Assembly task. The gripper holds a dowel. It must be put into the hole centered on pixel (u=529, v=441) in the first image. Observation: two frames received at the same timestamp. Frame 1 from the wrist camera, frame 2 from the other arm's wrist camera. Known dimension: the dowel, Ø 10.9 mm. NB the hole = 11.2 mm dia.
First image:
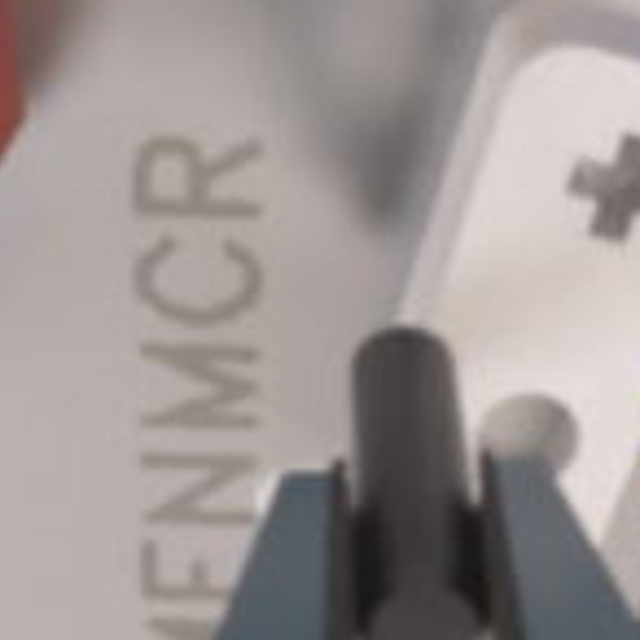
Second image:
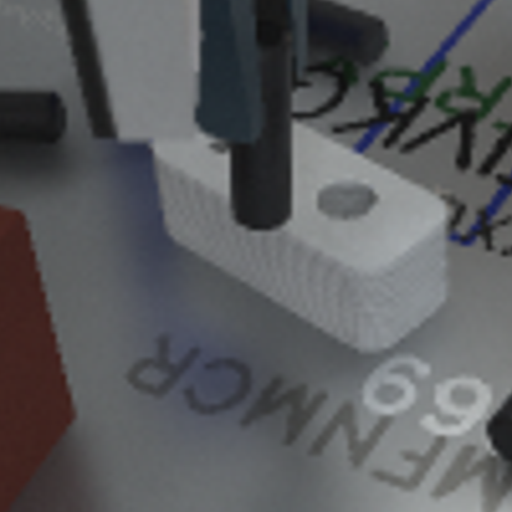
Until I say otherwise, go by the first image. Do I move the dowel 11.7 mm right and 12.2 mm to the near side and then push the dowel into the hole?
Not yet. That move goes the wrong way. Tilt the dowel's tail end 5° to the near side, pivoting on its tip. Move the dowel 11.7 mm right and 12.2 mm to the far side. Then push it straight in.
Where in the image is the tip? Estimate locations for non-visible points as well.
(402, 365)
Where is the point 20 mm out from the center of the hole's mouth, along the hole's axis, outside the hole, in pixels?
(551, 549)
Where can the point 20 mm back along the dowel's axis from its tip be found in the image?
(412, 483)
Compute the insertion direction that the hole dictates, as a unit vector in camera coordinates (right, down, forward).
[0.00, -0.42, 0.91]
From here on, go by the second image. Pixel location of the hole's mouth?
(345, 198)
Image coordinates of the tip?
(262, 216)
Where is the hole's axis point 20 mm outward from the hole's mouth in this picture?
(339, 109)
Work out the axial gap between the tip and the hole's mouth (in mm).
2.4
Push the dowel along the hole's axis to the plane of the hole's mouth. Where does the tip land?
(263, 226)
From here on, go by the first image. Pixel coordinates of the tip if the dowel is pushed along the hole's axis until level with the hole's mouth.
(401, 354)
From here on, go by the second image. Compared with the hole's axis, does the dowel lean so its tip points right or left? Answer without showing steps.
Left
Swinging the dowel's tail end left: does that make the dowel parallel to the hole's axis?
Yes
